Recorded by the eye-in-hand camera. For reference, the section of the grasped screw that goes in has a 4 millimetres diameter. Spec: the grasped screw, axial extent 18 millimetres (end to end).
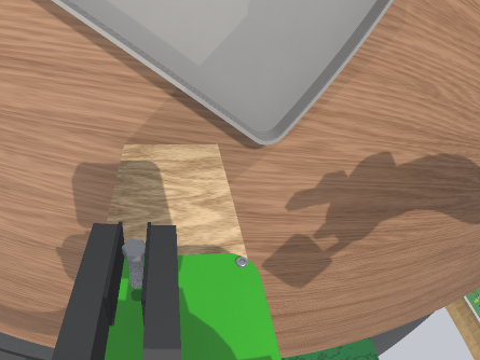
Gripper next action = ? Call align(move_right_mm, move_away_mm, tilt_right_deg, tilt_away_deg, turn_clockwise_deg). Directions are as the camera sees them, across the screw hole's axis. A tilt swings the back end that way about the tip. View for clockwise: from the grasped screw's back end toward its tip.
align(-0.2, -0.8, -3, -3, 0)
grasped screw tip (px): [136, 283]
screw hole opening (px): [137, 295]
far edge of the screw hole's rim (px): [136, 289]
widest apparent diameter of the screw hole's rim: 15 px
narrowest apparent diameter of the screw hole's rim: 12 px
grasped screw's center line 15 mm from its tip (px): [135, 253]
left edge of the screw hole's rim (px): [130, 296]
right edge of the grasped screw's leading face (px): [143, 283]
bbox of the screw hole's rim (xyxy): [130, 289, 145, 301]
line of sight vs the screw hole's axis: 30 degrees
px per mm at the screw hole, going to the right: 3.2
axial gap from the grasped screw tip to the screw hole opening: 6.0 mm
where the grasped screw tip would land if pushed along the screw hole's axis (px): [137, 293]
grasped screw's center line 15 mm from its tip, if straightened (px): [132, 255]
